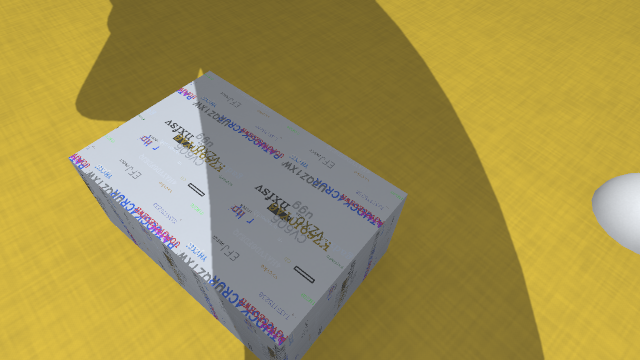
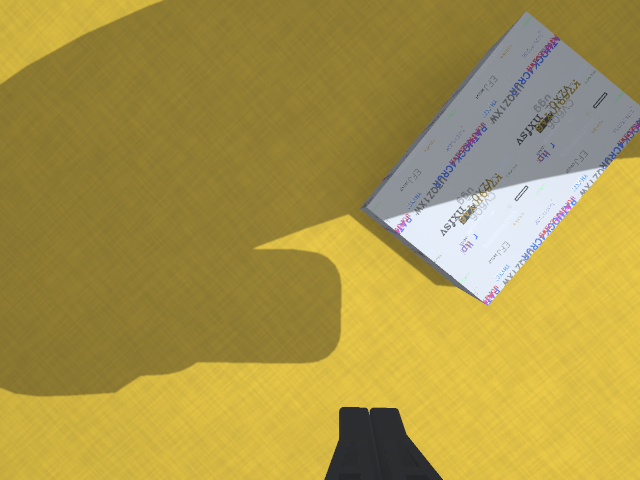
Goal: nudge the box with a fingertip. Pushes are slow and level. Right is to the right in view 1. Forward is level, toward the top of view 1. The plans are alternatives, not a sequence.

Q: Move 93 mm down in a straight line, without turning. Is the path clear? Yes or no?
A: Yes

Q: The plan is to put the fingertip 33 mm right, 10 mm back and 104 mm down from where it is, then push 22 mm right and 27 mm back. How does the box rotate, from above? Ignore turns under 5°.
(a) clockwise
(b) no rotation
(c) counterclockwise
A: b

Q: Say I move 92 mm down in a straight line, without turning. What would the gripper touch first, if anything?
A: Nothing

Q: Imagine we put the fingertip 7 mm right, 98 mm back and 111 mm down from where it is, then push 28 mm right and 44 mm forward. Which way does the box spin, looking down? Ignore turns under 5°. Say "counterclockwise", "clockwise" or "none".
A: clockwise

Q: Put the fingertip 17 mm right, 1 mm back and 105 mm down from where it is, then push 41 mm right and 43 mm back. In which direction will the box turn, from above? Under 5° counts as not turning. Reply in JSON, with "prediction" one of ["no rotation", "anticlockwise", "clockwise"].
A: {"prediction": "no rotation"}
